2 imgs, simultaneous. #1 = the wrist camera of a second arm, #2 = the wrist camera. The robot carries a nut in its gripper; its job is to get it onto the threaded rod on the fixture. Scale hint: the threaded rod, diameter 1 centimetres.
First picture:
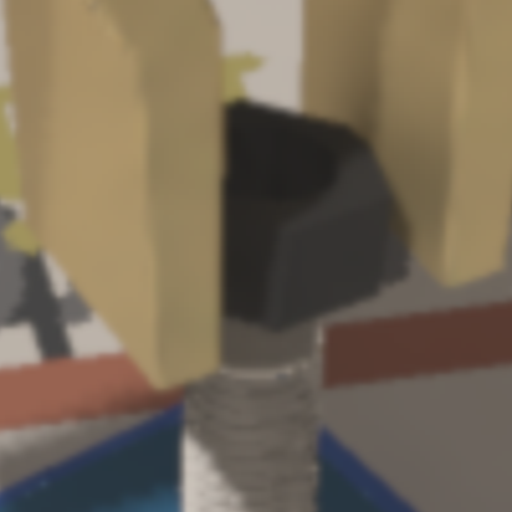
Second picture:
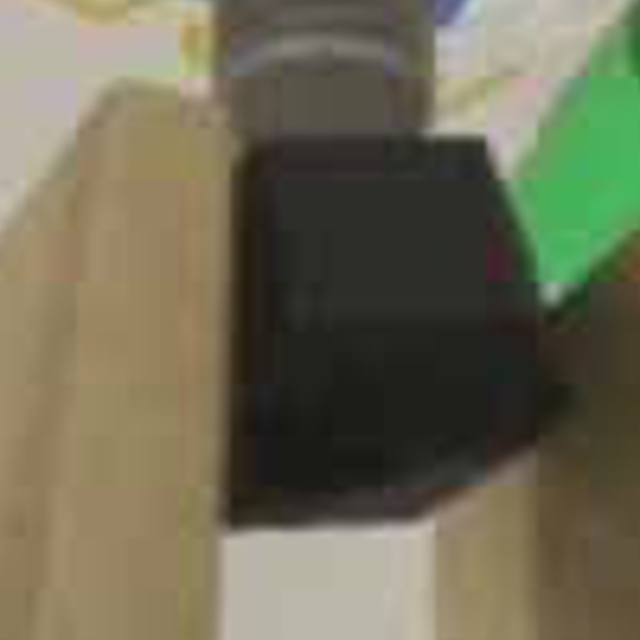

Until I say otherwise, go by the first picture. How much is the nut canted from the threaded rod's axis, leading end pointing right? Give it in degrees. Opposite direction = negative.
-4
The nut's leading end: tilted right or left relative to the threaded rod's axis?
left
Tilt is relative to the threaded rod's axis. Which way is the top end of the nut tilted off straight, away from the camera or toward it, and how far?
Away from the camera, 10 degrees
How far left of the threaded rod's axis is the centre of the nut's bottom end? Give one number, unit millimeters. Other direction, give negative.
0.1
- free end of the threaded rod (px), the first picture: (253, 328)
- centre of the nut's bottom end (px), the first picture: (253, 264)
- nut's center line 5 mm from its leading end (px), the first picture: (260, 204)
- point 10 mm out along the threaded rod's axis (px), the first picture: (256, 224)
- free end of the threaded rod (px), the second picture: (324, 114)
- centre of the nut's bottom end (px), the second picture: (320, 245)
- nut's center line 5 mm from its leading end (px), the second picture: (343, 351)
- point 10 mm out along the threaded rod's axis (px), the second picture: (323, 327)
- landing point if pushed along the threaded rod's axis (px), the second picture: (320, 113)
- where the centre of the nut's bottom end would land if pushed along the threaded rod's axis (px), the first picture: (251, 328)
